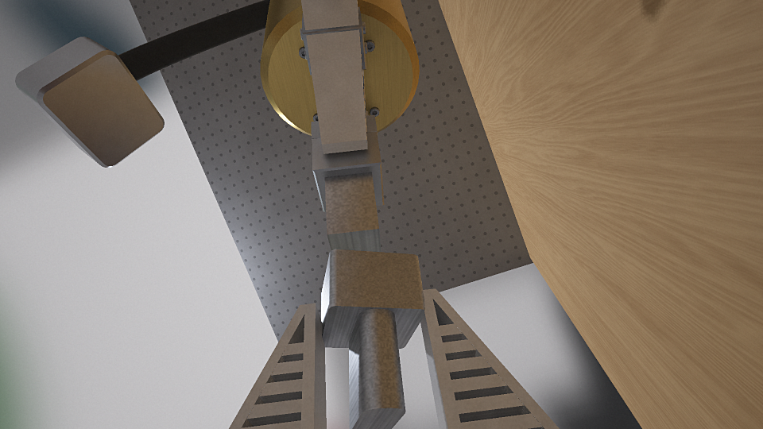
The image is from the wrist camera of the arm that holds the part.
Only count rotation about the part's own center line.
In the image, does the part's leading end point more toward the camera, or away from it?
Away
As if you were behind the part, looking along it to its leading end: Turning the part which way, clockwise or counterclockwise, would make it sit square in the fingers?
Counterclockwise
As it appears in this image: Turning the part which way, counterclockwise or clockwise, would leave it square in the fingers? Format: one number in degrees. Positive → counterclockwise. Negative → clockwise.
15
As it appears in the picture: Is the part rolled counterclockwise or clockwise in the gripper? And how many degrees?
Clockwise, 15°
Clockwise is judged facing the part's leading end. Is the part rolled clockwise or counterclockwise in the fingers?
Counterclockwise
